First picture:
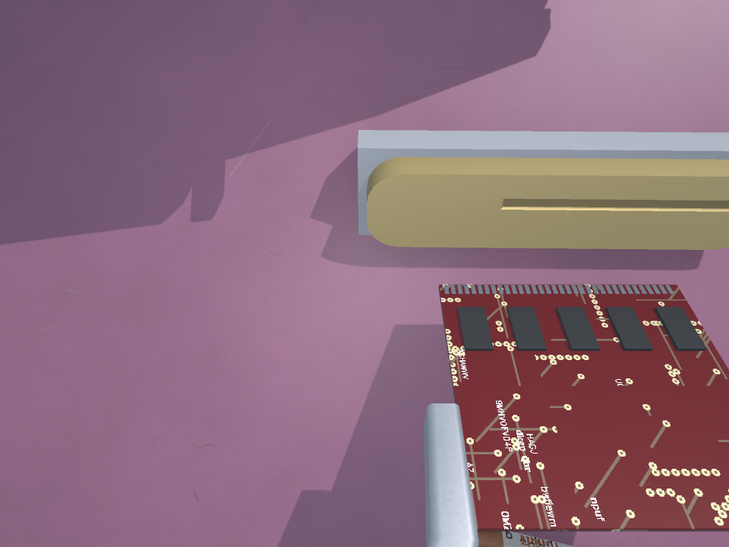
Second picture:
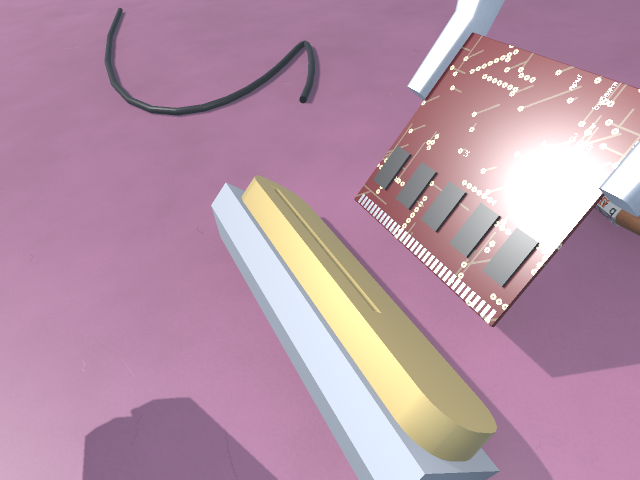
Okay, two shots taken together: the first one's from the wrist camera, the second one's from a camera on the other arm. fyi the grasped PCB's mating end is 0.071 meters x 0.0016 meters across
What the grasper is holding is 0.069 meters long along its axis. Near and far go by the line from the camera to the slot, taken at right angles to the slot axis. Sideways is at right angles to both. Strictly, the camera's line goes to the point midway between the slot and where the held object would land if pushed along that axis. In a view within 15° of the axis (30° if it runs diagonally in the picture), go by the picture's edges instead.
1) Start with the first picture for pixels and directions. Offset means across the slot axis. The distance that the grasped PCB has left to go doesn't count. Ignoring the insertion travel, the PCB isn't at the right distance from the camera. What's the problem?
It's too far from the camera.

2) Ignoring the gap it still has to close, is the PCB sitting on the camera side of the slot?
No

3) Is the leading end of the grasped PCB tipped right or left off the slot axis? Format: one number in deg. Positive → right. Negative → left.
-1
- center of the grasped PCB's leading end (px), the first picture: (557, 285)
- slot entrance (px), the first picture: (627, 205)
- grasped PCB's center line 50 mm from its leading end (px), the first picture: (615, 442)
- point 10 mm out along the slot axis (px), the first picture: (640, 226)
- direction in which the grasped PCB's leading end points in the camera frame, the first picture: [0.00, -0.70, 0.71]
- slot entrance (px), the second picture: (316, 238)
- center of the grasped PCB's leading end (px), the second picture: (412, 253)
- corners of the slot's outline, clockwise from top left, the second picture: (272, 186), (277, 188), (377, 310), (371, 308)
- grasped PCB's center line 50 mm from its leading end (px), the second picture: (514, 118)
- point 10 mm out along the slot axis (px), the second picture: (334, 213)
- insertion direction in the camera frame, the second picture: [-0.57, 0.79, 0.23]
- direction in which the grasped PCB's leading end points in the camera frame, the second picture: [-0.56, 0.80, 0.21]
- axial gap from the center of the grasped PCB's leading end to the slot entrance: 14.4 mm
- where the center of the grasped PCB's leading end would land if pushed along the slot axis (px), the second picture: (385, 288)
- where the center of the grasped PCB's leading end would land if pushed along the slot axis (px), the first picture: (545, 253)
